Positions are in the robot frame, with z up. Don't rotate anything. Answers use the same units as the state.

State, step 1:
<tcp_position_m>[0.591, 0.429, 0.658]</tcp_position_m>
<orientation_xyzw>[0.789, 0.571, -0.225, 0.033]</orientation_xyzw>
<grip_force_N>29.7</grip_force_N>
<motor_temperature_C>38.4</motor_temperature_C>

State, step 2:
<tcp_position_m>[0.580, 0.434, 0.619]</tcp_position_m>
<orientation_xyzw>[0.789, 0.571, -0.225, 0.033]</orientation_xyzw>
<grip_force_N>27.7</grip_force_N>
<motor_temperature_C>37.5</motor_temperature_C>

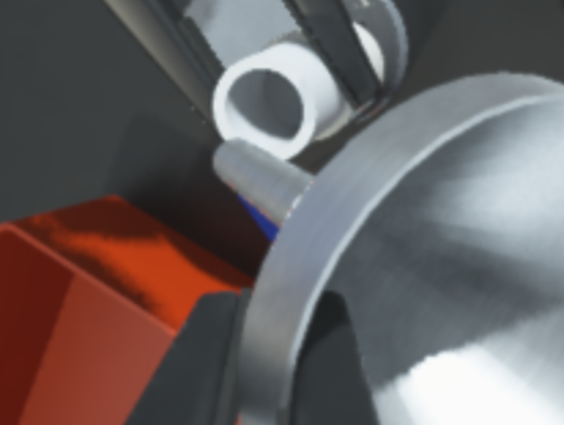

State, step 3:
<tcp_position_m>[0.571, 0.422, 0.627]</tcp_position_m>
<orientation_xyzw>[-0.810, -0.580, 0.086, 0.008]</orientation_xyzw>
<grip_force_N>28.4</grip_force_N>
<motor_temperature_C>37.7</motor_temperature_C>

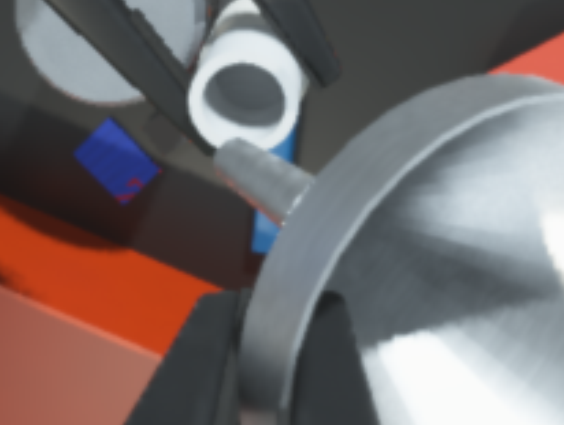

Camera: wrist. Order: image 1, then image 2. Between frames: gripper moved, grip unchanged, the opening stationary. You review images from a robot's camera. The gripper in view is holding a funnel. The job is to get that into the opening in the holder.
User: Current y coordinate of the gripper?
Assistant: 0.422 m
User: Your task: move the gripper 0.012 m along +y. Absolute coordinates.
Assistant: [0.571, 0.434, 0.627]
